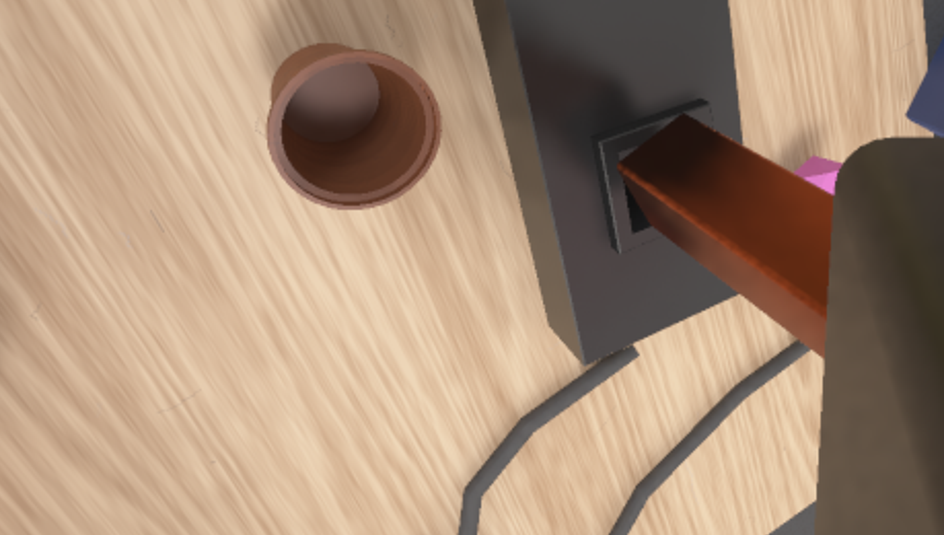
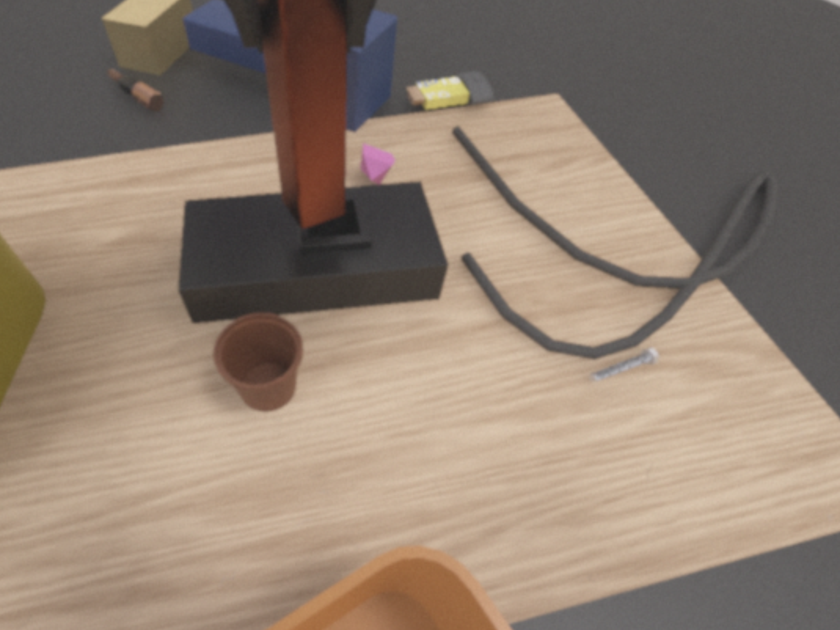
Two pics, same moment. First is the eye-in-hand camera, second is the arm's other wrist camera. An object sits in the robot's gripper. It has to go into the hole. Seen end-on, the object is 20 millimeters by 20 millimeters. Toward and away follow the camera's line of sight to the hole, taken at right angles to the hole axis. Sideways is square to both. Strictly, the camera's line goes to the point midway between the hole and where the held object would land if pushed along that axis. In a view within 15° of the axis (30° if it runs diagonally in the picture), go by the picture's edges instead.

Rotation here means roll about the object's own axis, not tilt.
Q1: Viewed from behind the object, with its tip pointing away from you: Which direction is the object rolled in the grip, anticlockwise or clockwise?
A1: Anticlockwise
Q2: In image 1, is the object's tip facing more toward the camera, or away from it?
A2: Away
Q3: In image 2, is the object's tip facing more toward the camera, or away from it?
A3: Away
